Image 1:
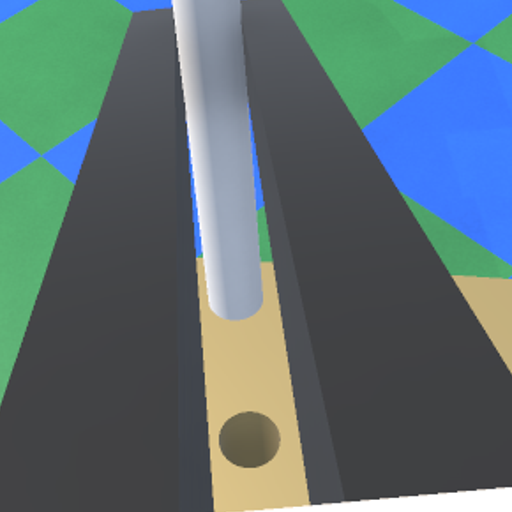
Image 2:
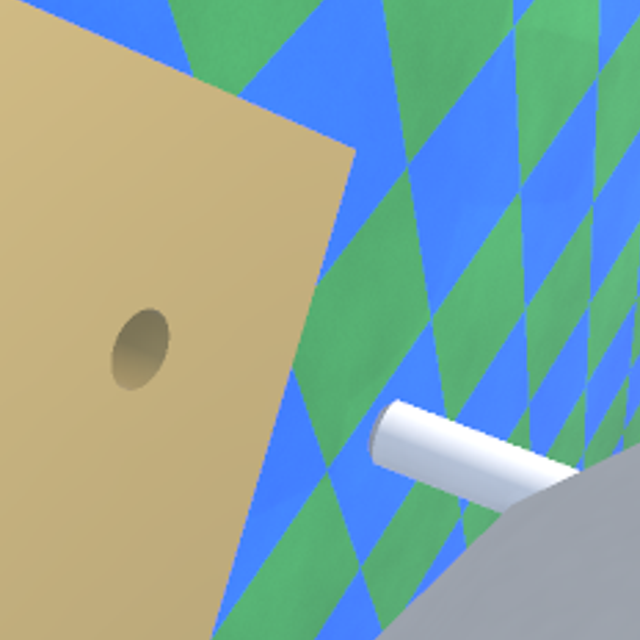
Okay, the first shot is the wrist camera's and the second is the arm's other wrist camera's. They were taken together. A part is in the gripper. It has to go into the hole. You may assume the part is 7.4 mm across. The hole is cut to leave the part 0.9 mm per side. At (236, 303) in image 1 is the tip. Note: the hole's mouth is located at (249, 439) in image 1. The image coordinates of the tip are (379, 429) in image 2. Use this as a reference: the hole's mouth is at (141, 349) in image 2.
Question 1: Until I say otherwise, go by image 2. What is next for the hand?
Swing the part's rear end 5° closer to the camera, pivoting on its tip. Shift the part 2.2 mm down in the image and 5.6 mm closer to the camera. Then push it straight in.
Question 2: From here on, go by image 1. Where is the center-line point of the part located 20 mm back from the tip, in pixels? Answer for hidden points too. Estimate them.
(225, 196)
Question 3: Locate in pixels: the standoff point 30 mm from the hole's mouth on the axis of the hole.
(235, 321)
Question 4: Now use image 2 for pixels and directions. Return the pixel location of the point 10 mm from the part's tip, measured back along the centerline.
(464, 462)
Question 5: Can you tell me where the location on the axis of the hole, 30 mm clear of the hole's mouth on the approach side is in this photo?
(390, 457)
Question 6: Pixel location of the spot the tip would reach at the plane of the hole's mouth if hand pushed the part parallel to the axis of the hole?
(177, 343)
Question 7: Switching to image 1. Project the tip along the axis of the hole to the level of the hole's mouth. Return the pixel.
(247, 402)
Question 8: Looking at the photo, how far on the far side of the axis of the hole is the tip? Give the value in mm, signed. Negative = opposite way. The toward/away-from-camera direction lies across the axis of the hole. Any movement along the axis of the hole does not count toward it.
+6.0
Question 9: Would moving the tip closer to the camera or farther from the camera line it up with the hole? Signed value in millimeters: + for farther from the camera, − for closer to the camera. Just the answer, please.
-6.0
